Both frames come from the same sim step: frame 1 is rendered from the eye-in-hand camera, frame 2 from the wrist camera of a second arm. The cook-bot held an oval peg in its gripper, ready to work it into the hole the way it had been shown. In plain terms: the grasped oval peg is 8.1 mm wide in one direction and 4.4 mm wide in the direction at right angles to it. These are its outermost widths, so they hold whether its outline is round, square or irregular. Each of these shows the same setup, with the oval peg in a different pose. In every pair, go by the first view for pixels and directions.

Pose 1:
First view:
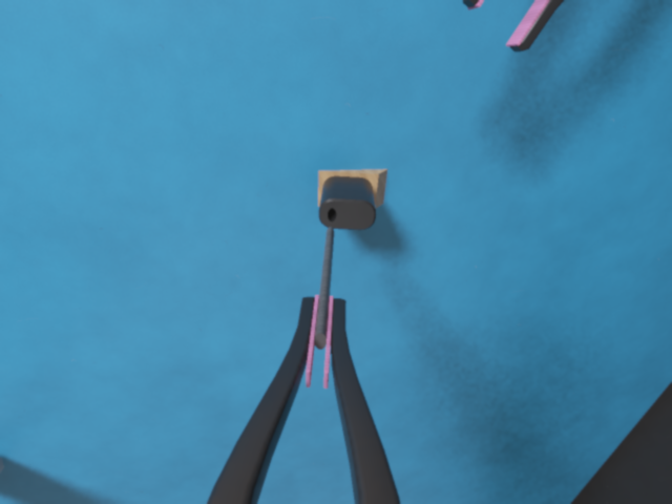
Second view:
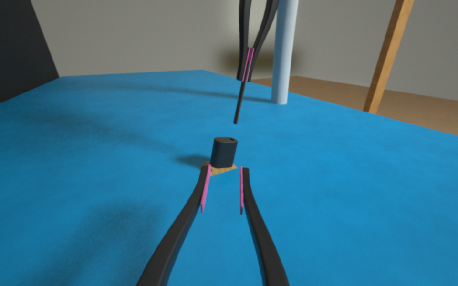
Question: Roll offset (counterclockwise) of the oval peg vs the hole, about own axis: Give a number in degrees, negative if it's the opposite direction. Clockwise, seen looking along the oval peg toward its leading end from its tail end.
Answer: 0
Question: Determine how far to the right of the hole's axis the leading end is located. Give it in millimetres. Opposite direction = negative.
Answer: 0.0
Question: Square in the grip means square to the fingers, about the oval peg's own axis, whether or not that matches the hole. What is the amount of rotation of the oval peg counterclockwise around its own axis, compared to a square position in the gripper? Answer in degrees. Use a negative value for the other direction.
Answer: 0
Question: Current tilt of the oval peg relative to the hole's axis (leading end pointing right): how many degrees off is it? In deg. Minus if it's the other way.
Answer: 0
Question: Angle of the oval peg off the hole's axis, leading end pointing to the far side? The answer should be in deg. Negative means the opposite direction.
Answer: 0
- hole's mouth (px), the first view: (331, 215)

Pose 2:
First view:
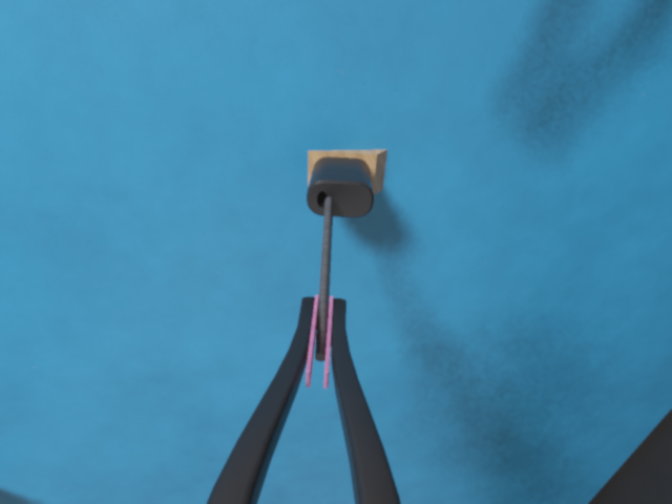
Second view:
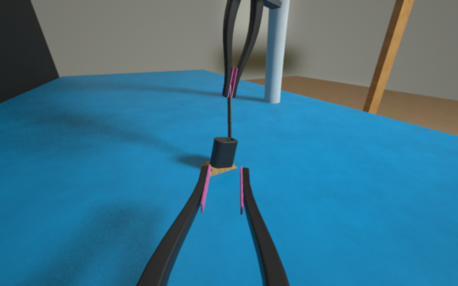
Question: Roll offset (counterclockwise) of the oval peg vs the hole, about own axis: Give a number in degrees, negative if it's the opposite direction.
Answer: 0
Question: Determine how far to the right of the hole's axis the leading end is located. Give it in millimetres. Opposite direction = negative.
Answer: 3.6
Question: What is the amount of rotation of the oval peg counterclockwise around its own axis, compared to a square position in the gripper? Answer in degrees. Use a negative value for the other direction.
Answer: 0
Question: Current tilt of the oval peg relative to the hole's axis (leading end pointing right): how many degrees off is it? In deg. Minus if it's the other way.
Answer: -3
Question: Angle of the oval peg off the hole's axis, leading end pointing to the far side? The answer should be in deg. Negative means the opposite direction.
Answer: -21
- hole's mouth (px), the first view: (322, 199)

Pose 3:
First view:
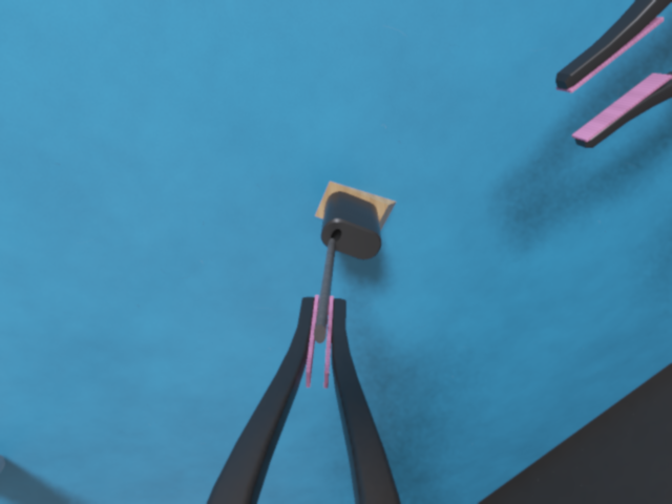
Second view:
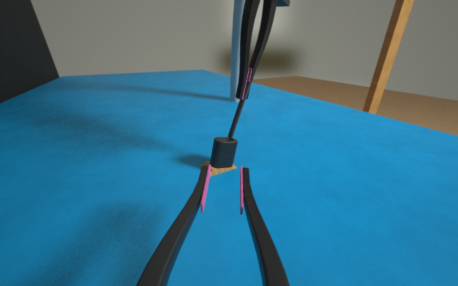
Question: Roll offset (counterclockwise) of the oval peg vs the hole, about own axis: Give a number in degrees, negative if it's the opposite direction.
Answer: 20
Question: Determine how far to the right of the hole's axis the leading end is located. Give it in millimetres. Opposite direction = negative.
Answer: -1.8
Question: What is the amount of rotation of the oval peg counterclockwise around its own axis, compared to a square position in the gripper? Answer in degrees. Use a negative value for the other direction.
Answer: 0
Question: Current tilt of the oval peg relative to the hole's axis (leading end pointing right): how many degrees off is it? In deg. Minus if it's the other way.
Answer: 1
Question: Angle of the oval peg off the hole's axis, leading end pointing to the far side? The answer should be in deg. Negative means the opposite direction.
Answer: 8
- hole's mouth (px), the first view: (336, 235)
